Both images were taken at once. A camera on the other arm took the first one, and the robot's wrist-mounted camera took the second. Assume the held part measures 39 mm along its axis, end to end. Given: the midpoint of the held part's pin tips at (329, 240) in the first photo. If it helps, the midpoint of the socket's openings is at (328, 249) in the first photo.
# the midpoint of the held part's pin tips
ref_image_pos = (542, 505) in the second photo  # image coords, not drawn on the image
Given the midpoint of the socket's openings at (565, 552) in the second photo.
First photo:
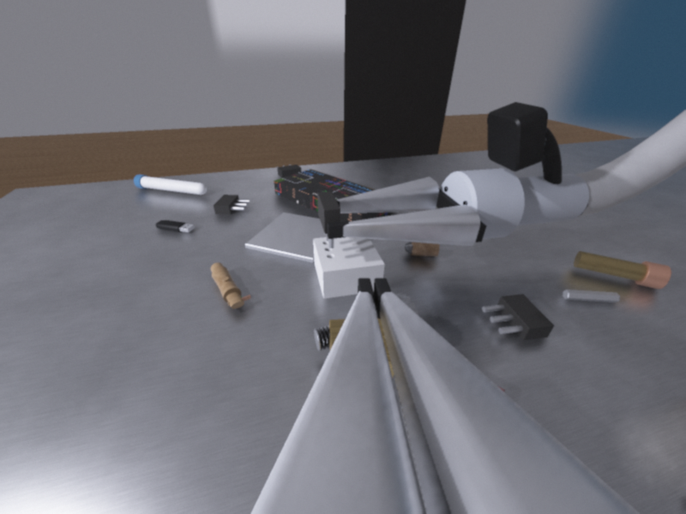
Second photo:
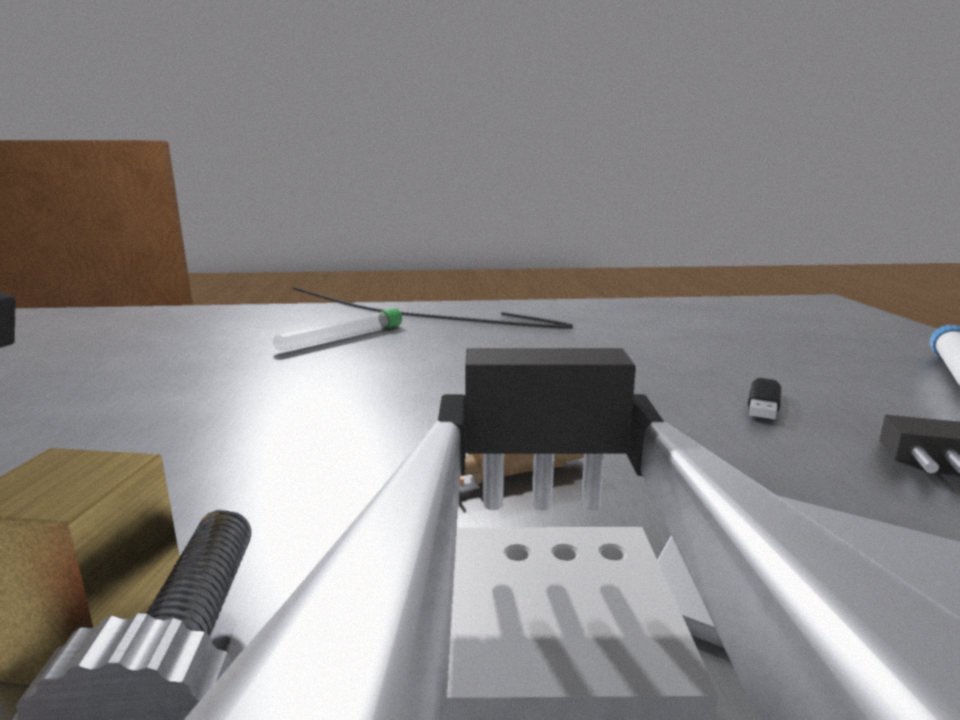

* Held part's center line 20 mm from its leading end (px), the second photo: (544, 430)
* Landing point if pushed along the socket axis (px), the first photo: (329, 252)
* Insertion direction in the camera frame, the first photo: [-0.01, 0.82, 0.57]
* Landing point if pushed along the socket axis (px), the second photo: (540, 551)
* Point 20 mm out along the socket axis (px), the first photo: (327, 230)
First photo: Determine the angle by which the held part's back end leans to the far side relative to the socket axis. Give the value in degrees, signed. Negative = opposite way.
0
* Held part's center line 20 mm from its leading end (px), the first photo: (328, 220)
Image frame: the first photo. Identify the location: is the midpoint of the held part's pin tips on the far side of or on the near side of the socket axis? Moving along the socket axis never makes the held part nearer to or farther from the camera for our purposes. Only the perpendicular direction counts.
Near side
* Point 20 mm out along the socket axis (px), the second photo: (568, 481)
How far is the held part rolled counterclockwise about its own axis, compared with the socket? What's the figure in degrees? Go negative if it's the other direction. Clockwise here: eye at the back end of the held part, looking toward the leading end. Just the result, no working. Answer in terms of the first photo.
0
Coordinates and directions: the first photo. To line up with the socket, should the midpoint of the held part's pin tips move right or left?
Left
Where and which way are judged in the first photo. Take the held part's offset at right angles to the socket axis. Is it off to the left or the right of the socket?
right
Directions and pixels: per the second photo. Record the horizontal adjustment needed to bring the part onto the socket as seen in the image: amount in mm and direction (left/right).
6.2 mm right
